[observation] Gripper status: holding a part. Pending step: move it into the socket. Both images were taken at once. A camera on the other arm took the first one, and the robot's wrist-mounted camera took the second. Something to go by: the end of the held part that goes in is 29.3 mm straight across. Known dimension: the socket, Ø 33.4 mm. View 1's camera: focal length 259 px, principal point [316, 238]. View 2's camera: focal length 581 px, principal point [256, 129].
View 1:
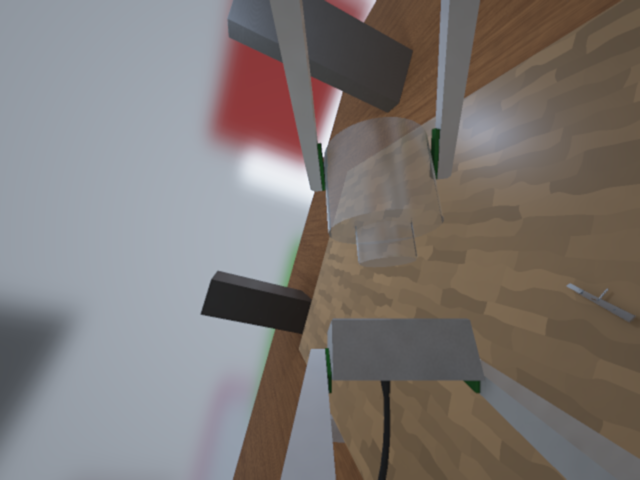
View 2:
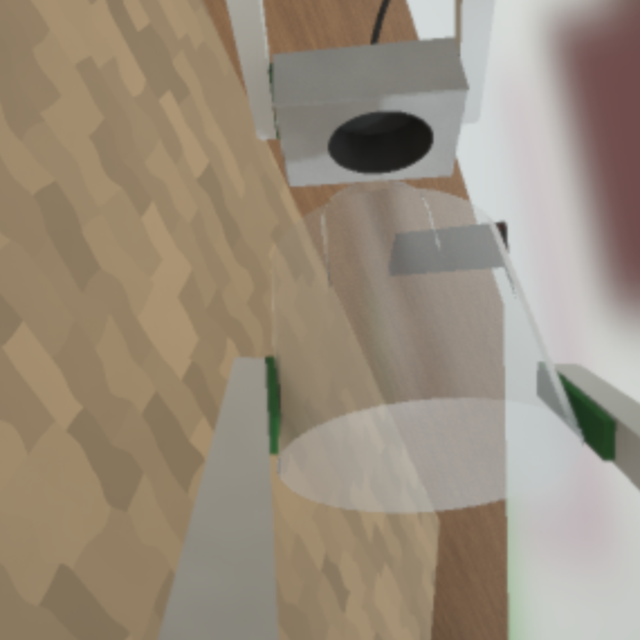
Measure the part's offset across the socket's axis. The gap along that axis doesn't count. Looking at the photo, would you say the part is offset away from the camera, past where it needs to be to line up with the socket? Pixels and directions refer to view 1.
No

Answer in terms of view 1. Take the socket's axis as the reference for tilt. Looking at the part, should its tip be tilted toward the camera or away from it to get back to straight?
toward

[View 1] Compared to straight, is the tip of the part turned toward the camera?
No

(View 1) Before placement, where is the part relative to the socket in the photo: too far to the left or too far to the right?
It's too far to the right.

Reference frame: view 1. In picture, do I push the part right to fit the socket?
No

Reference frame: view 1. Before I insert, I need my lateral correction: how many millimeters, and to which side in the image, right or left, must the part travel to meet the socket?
7 mm, left
